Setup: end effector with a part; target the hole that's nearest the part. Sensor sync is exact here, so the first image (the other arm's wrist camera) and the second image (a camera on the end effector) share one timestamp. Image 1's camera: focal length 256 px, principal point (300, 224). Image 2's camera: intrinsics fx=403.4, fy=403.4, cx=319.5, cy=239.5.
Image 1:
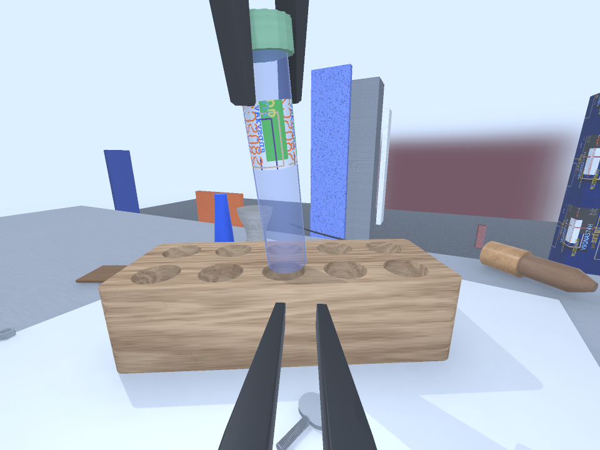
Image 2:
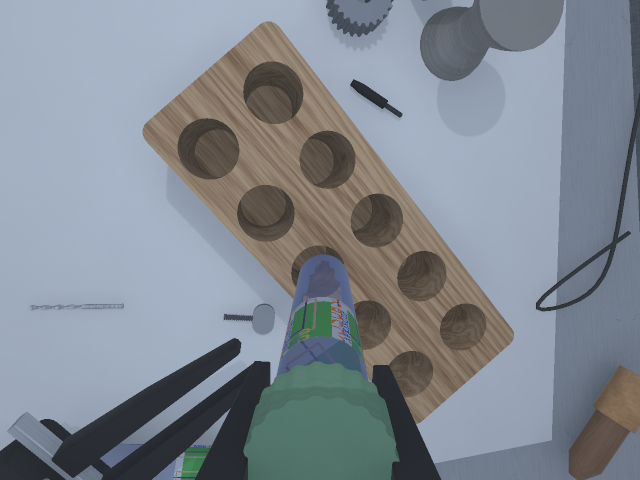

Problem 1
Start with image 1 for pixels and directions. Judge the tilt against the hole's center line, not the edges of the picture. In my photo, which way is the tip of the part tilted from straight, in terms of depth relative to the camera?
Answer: Away from the camera
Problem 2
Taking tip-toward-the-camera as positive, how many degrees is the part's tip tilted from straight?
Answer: -9 degrees
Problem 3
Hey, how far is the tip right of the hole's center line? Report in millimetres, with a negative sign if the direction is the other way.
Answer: +2.9
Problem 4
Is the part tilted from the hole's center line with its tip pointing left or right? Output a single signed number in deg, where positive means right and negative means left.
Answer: +5
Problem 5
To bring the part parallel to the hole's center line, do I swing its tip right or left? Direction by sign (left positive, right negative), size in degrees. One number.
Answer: +5
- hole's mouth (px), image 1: (283, 270)
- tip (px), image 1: (287, 263)
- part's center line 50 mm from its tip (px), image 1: (279, 195)
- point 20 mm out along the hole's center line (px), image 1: (283, 243)
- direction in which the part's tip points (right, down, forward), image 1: [0.09, 0.91, 0.40]
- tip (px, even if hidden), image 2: (323, 278)
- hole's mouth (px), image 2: (318, 272)
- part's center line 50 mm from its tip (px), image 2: (323, 312)
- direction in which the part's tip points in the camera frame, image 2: [0.01, -0.20, 0.98]
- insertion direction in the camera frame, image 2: [-0.16, -0.17, 0.97]
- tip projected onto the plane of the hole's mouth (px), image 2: (321, 275)
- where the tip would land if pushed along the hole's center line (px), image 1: (287, 270)
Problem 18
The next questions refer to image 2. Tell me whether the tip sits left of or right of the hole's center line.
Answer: right
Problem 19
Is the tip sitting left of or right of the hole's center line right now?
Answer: right
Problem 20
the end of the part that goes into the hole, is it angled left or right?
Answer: right
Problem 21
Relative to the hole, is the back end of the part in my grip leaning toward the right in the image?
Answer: No
